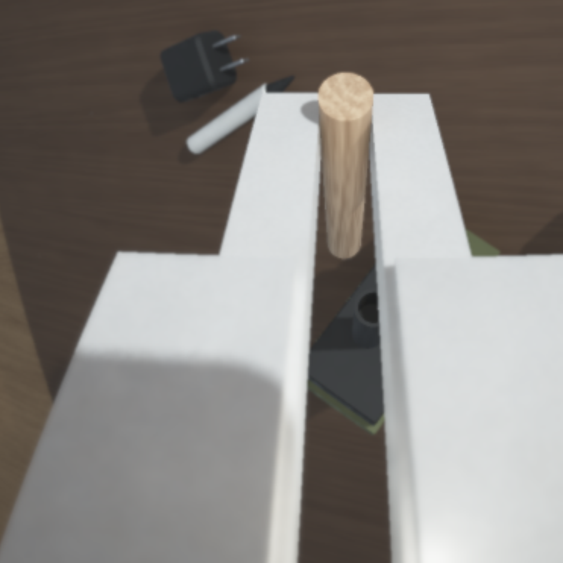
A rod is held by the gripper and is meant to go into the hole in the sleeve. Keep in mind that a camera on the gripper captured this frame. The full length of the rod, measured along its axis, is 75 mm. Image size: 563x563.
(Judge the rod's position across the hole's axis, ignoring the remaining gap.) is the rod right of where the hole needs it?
no

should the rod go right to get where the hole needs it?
yes

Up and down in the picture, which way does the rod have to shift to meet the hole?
Down

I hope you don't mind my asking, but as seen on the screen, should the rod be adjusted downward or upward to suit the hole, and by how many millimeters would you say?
Downward, 6.8 mm
